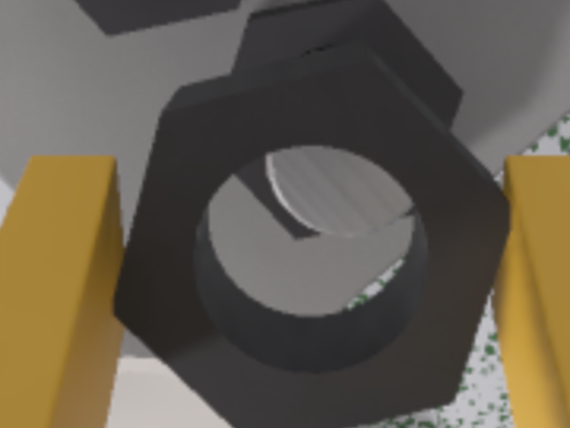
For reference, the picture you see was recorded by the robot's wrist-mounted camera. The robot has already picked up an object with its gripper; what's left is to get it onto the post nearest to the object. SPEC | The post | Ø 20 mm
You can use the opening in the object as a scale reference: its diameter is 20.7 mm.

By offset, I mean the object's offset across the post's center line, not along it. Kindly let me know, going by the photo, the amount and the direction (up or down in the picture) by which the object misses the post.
Down, 1.8 mm
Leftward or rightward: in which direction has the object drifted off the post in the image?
Leftward
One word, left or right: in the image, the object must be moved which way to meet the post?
right
